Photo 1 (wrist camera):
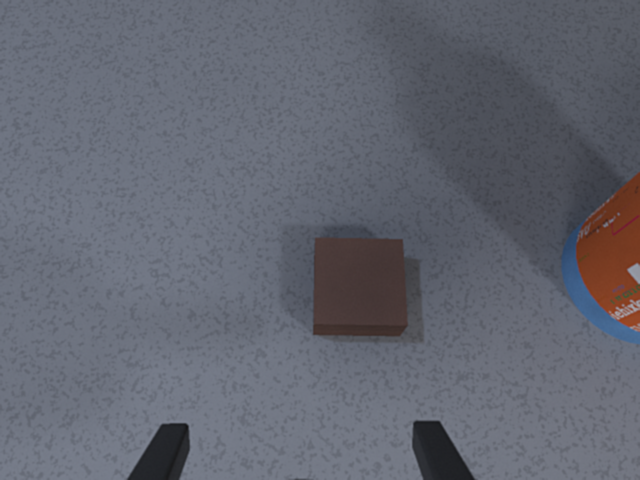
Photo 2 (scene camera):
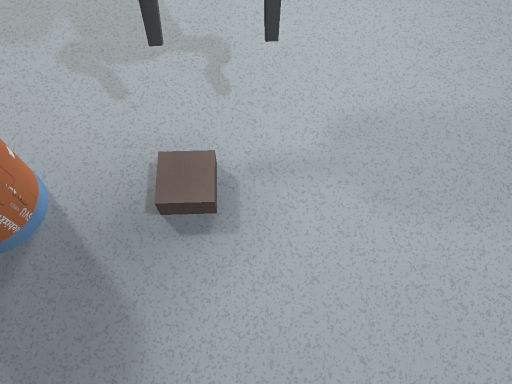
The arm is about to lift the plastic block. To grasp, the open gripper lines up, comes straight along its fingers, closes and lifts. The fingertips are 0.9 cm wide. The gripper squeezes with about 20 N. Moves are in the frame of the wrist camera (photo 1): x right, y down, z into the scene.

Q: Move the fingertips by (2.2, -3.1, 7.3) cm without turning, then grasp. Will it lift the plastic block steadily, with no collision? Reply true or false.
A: true
